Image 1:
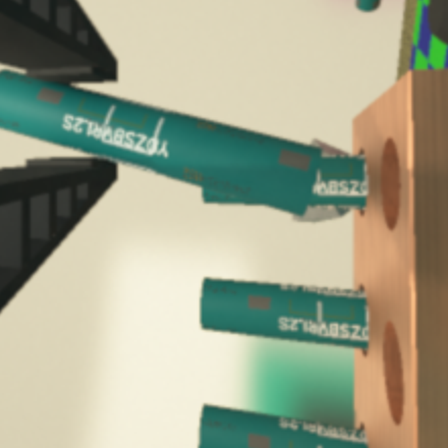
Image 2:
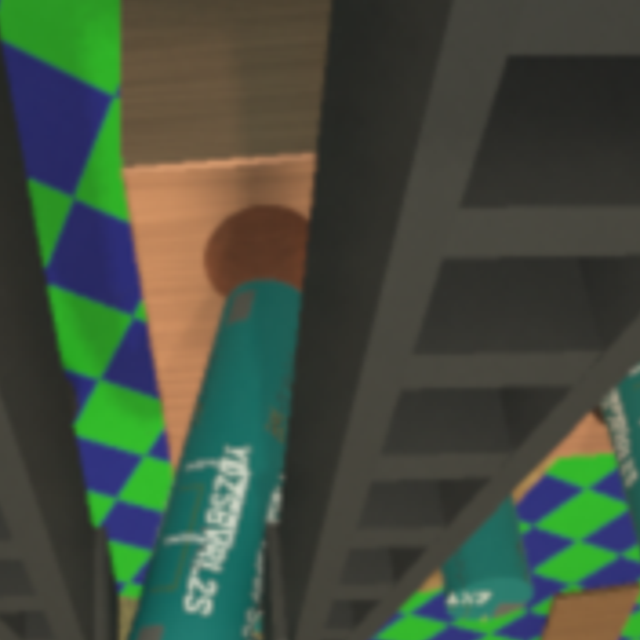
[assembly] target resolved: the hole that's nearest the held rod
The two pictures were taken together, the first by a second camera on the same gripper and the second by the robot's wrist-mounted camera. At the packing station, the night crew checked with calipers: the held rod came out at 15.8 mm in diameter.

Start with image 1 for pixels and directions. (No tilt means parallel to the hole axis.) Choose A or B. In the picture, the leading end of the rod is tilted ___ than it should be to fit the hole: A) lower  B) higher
A
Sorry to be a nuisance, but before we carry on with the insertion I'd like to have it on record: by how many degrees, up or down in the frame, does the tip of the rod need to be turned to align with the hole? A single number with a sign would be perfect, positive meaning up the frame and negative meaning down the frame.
+15°
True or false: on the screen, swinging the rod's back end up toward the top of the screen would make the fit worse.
True
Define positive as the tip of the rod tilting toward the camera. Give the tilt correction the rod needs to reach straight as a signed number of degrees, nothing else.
2
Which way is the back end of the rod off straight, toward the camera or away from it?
Toward the camera, by 2°.
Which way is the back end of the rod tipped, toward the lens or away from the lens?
Toward the lens
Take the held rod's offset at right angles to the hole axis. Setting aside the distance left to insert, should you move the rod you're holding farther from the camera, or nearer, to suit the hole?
Farther
